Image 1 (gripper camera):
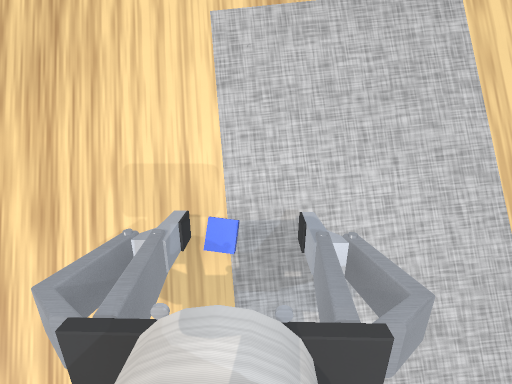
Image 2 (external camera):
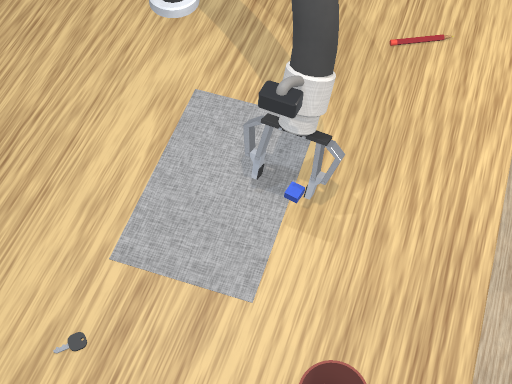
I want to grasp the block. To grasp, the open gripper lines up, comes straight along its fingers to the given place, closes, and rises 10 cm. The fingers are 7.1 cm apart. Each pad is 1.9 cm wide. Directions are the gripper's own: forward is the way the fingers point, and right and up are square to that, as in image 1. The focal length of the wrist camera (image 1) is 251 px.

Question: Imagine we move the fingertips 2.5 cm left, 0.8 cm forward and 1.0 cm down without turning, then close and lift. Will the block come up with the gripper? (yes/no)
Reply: yes

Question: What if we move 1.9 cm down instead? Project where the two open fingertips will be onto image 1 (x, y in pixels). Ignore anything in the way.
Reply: [192, 249] and [296, 250]

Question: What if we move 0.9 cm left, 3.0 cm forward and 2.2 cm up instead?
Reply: [187, 179] and [282, 180]
